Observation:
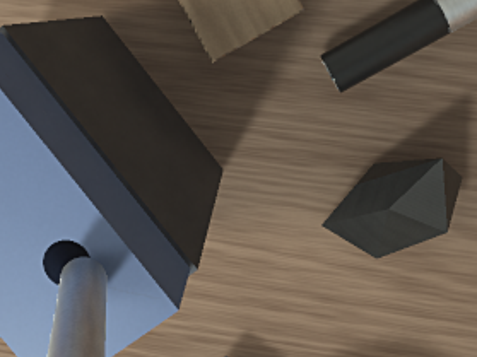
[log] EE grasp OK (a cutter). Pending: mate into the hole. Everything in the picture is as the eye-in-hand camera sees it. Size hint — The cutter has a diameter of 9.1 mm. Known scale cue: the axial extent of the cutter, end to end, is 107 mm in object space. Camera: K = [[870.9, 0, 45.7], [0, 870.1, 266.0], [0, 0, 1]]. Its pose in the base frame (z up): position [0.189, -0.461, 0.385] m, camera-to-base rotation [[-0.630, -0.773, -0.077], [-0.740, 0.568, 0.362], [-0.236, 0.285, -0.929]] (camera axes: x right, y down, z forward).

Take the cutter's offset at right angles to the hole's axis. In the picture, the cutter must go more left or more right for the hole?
More left
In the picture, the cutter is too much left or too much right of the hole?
Too much right
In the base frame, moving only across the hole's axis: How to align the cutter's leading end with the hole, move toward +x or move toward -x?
+x
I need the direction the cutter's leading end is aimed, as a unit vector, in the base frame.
[0.14, 0.10, -0.99]
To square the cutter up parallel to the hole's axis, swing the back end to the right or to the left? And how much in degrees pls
left, 9°
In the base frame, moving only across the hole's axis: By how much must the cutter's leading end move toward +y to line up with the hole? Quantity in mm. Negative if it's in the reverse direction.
1
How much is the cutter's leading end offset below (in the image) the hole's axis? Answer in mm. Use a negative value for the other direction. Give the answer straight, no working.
2
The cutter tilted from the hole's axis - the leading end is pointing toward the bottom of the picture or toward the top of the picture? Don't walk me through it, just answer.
up
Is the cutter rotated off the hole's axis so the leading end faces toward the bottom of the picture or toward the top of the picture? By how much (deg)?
up, 3°
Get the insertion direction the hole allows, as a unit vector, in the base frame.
[0.00, 0.00, -1.00]
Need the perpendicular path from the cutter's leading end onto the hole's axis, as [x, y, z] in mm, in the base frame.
[4.0, 1.2, 0.0]
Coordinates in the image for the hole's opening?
[67, 263]
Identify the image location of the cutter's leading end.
[83, 277]
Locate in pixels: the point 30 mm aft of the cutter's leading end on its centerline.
[77, 340]
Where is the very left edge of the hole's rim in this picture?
[42, 262]
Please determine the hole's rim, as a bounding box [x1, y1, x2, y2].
[42, 239, 91, 287]
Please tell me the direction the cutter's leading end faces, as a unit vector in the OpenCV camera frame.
[0.07, -0.33, 0.94]
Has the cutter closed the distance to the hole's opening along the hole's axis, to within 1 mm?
yes
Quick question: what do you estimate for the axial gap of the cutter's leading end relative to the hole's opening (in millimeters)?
1 mm
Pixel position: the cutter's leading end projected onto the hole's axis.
[66, 265]
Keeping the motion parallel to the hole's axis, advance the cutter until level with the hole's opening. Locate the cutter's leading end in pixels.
[84, 276]
